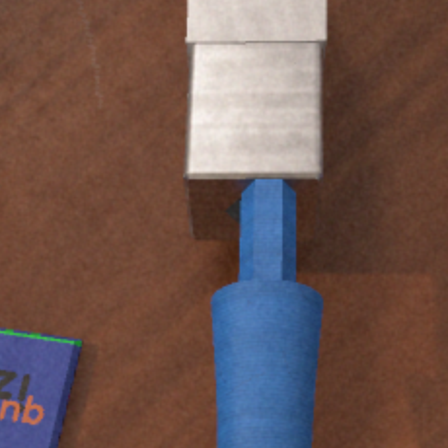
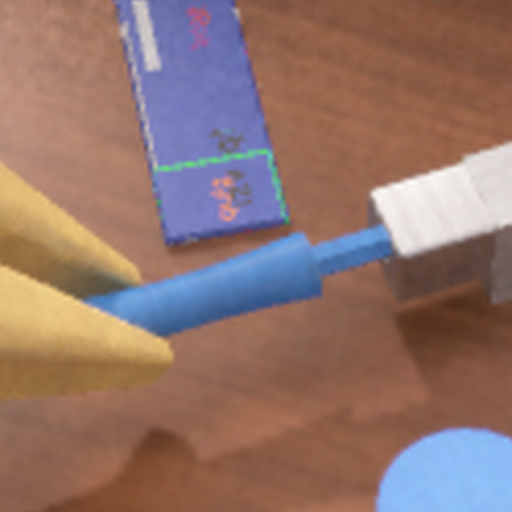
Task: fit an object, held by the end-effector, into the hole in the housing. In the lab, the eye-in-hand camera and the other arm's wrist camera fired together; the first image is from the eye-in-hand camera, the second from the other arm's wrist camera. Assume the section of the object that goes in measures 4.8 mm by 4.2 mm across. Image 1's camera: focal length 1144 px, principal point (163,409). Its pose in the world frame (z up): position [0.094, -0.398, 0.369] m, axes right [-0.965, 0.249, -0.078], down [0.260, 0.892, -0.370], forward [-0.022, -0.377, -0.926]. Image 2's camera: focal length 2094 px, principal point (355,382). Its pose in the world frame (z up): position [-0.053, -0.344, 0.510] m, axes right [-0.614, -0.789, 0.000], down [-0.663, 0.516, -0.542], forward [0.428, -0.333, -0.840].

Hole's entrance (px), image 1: (253,211)
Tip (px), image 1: (268,191)
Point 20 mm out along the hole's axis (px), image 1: (248,416)
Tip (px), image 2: (386,240)
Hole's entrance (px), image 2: (383,248)
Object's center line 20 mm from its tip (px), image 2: (246,283)
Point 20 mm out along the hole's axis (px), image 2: (245,290)
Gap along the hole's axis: 0.2 mm
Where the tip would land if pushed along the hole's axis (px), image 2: (387,240)
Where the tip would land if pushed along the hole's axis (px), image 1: (268,190)
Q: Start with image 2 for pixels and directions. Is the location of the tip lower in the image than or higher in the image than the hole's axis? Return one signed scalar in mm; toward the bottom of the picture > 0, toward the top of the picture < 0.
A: -0.8
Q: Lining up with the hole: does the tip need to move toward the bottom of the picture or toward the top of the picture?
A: Down
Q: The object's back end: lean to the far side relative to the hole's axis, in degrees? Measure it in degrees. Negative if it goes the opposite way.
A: 0
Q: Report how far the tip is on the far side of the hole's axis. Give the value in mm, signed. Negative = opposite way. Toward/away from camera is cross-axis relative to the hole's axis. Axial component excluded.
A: -3.6
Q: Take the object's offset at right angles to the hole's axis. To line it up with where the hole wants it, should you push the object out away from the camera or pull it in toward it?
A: Push out
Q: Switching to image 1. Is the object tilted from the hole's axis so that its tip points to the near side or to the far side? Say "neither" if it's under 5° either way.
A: neither
